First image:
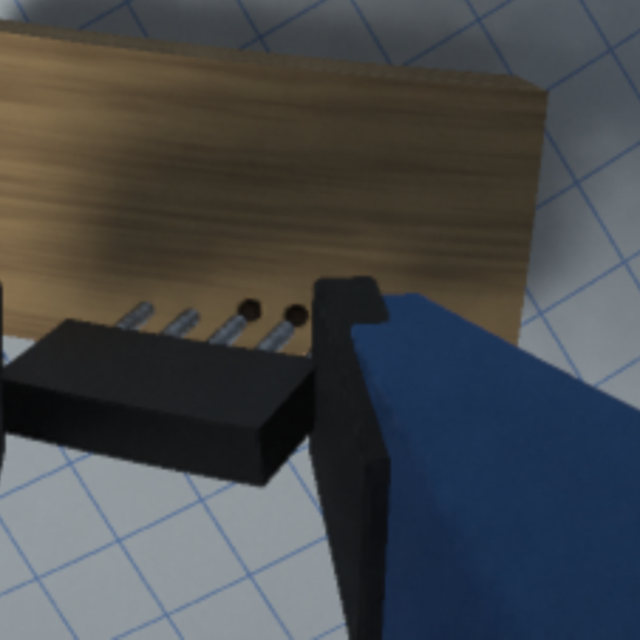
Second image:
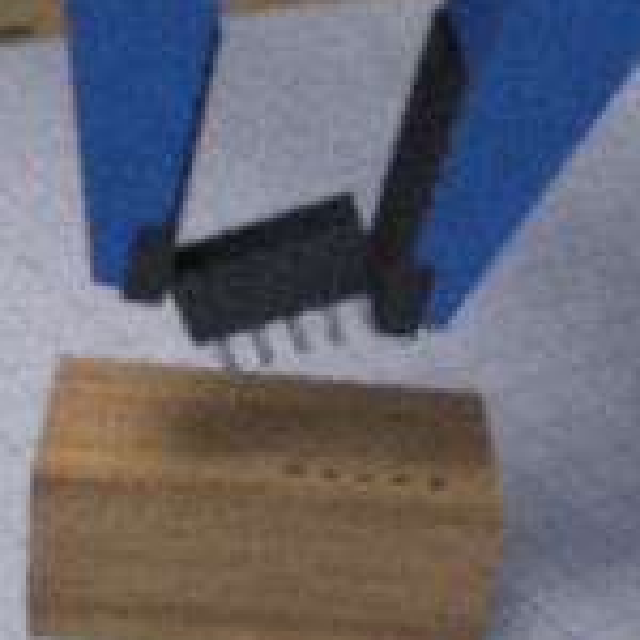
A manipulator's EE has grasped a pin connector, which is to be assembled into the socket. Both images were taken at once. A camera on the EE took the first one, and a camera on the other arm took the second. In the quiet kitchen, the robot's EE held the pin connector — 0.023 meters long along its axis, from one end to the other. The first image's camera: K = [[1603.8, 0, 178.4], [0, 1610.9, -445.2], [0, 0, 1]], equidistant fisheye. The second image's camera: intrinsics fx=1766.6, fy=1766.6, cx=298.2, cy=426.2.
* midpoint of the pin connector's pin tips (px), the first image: (237, 323)
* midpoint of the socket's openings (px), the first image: (343, 321)
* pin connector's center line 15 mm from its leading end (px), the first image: (164, 393)
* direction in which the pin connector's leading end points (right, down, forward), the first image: [0.47, -0.03, 0.88]
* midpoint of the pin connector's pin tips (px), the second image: (304, 351)
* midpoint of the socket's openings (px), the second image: (366, 476)
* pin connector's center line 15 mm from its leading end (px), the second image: (274, 276)
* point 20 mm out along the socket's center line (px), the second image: (384, 353)
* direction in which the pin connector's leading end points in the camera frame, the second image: [0.27, 0.63, 0.73]
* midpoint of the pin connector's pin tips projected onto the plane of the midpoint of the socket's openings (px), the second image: (291, 460)
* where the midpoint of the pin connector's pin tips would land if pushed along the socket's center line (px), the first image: (246, 289)

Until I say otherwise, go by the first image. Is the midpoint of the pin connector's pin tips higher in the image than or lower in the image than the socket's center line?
higher

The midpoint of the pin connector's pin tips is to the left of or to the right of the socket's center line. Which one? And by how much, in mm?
10.5 mm left

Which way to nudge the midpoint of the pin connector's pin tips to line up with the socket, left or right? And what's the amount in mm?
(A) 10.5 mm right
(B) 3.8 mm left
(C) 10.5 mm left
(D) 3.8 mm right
A

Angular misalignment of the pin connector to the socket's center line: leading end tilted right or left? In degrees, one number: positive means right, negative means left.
+23

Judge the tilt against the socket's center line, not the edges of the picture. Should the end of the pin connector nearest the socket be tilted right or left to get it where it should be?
left

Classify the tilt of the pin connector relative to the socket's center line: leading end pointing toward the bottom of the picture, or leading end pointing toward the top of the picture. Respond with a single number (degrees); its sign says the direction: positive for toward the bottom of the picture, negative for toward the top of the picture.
-15

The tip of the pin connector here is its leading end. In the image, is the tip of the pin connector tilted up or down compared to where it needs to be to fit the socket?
up

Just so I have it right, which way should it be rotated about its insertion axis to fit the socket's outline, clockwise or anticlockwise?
Clockwise

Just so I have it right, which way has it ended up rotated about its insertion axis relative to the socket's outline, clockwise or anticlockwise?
Anticlockwise

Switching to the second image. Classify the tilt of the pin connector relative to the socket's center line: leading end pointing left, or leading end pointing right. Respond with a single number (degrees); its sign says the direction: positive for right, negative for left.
+19

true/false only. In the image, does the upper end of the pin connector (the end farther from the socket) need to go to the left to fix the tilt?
false
